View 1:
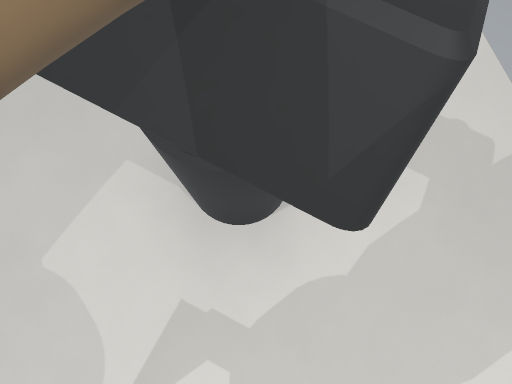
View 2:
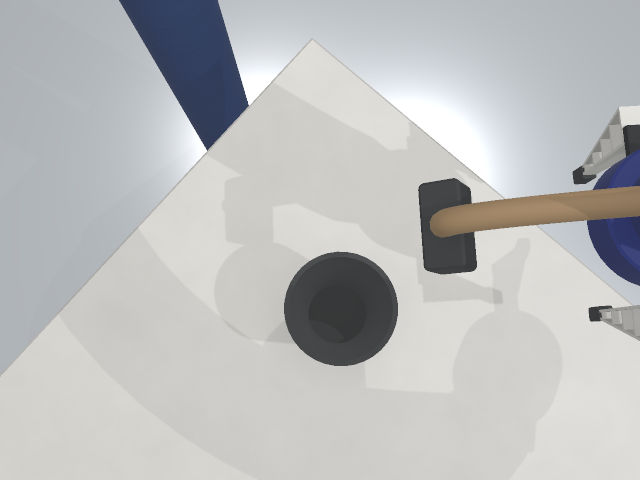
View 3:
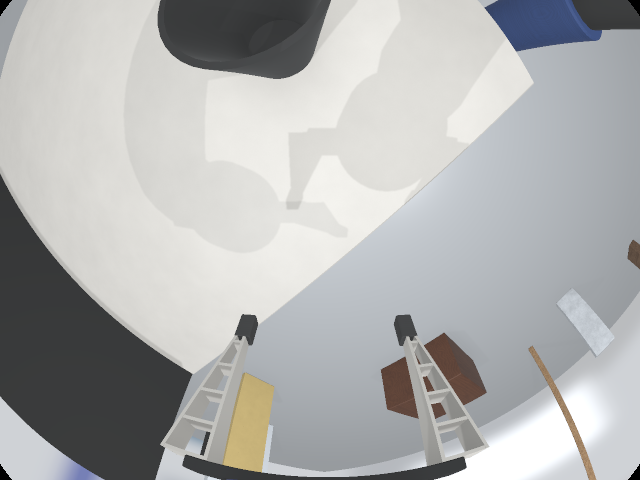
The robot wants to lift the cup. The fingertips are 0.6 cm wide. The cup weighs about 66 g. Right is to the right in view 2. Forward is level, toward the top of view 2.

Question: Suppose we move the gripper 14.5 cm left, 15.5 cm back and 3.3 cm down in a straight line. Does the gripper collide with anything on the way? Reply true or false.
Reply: false
